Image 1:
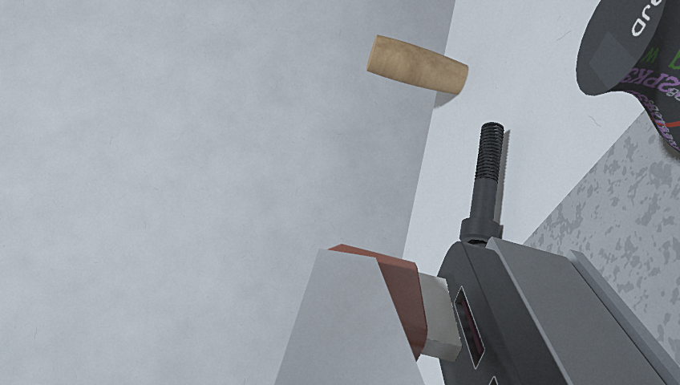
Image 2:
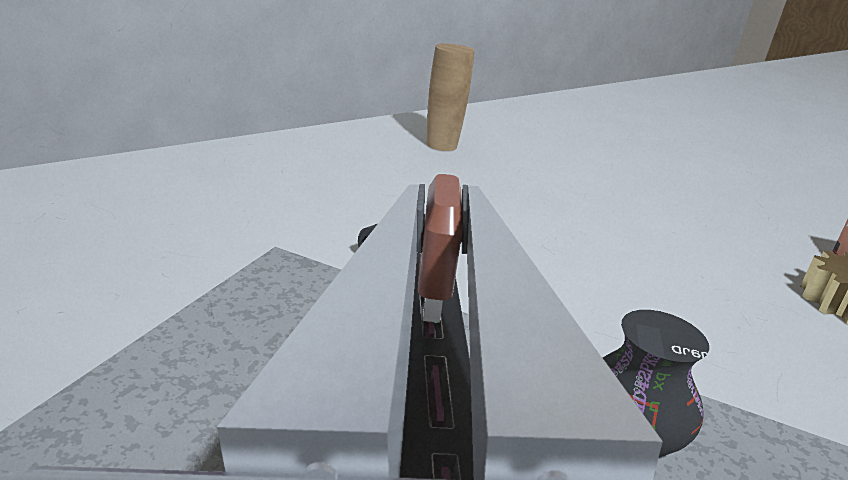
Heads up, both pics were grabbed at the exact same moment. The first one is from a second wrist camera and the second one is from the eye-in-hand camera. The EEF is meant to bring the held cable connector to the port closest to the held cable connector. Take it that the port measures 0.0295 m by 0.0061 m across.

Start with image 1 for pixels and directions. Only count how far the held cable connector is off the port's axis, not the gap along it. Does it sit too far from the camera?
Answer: Yes.
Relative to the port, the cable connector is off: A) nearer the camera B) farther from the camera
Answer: B
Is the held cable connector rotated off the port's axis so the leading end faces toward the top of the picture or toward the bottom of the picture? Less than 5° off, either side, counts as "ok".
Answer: ok
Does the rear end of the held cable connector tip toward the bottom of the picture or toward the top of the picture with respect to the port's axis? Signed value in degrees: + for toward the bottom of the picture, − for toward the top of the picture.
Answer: 0.6
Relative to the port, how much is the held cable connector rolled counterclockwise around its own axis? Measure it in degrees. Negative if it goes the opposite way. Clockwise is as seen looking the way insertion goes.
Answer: -4.8
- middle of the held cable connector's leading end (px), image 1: (450, 317)
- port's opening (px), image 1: (468, 324)
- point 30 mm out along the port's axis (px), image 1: (364, 297)
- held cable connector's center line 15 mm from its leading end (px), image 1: (398, 304)
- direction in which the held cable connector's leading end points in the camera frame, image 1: [0.96, 0.25, 0.09]
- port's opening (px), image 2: (430, 310)
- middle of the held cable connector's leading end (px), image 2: (432, 296)
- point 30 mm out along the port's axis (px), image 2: (442, 232)
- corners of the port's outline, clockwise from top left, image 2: (419, 286), (436, 287), (442, 338), (423, 337)
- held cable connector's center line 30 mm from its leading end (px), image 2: (443, 216)
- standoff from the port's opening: 5.0 mm
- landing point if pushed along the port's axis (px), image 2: (430, 309)
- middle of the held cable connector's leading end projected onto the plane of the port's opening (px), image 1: (467, 321)
